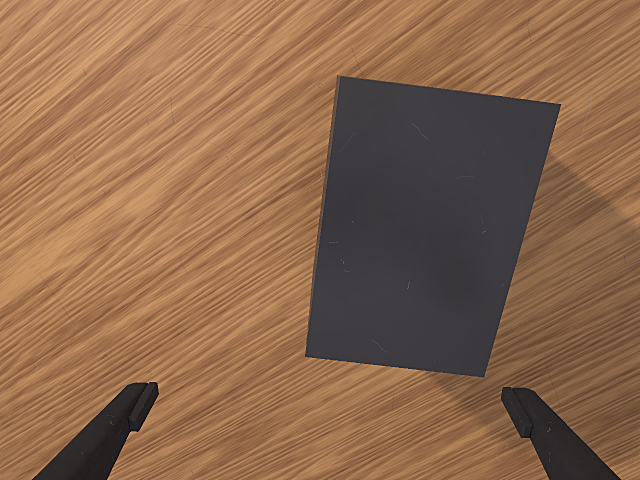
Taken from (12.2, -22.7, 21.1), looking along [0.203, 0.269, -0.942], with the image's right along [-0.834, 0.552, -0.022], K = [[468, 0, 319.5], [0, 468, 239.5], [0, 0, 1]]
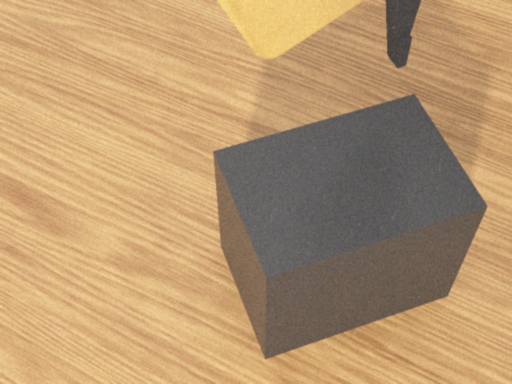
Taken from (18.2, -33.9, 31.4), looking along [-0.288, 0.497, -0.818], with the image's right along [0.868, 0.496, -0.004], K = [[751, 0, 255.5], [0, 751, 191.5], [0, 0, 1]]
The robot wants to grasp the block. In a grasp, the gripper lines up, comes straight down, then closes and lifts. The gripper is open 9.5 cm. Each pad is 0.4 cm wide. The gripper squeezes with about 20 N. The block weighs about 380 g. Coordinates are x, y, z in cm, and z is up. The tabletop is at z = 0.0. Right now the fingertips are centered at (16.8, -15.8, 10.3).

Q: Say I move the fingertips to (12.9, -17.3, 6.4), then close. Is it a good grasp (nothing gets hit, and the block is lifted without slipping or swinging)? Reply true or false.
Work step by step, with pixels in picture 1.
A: Open fingertips: (260, 228) and (548, 230)
Their height above the table: 6.4 cm
Way in: clear.
The fingers overlap it by 1.1 cm from their tips.
Width at the pads: 6.1 cm
Once gripped, the pads press on it about 5° from head-on.
Weight: about 380 g
Center of mass: (402, 209), 0.3 cm horizontally from the middle of where it's gripped
The pads can hold that.
Answer: true
